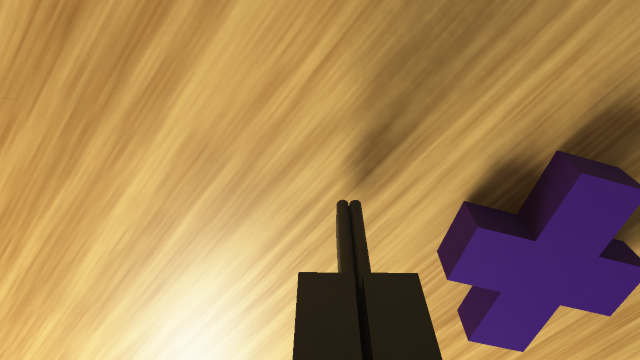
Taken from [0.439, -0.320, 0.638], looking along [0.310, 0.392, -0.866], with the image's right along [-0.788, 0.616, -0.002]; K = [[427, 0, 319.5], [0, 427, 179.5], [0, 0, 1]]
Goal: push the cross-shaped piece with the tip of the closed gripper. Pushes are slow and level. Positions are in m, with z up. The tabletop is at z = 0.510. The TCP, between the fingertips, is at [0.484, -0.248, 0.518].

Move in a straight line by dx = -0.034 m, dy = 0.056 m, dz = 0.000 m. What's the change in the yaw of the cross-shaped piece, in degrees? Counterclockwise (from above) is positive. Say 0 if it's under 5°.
18
